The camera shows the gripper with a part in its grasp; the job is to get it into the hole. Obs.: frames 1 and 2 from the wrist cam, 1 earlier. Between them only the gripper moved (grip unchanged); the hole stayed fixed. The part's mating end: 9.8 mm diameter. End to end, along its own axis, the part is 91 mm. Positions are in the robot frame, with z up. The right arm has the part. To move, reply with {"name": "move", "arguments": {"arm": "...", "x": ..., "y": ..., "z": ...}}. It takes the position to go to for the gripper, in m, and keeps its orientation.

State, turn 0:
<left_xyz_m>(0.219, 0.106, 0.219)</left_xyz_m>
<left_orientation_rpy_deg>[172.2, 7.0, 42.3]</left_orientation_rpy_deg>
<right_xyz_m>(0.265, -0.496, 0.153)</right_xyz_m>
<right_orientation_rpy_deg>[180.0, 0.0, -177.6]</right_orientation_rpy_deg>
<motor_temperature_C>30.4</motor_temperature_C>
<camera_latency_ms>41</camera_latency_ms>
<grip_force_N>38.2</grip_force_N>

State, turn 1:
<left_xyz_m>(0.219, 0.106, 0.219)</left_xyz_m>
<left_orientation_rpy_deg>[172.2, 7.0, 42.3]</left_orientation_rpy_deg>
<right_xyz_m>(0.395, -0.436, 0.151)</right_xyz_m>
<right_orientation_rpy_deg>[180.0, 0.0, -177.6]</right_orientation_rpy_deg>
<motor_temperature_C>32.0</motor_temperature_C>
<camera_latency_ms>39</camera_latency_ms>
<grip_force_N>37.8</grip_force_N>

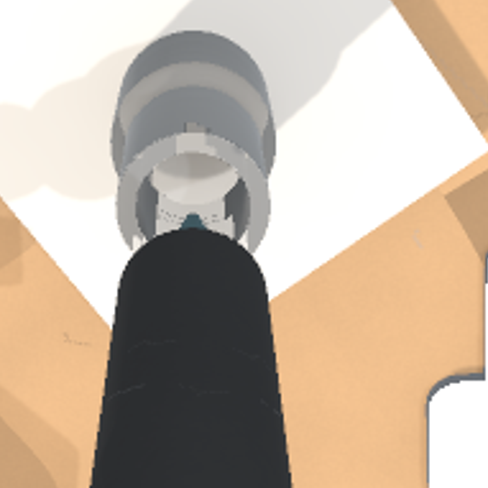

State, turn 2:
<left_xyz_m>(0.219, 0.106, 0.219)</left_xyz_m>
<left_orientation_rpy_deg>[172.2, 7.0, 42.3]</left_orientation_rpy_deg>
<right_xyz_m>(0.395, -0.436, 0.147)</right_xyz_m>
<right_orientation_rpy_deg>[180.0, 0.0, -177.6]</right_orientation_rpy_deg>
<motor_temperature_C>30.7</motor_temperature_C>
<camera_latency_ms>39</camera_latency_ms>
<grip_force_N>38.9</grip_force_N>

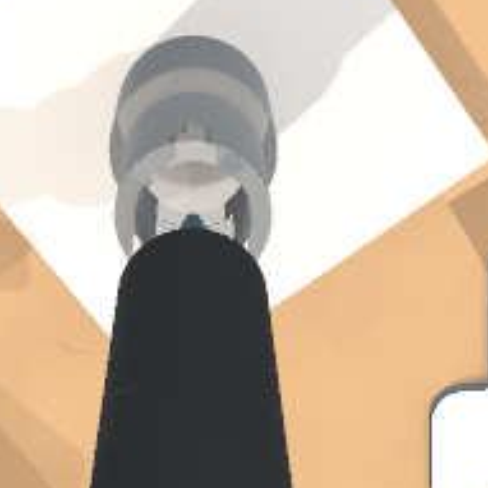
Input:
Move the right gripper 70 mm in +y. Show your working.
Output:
Now at (0.395, -0.436, 0.147)
Move by (0.000, 0.070, 0.000)
x: 0.395 + 0.000 = 0.395
y: -0.436 + 0.070 = -0.366
z: 0.147 + 0.000 = 0.147
So: {"name": "move", "arguments": {"arm": "right", "x": 0.395, "y": -0.366, "z": 0.147}}
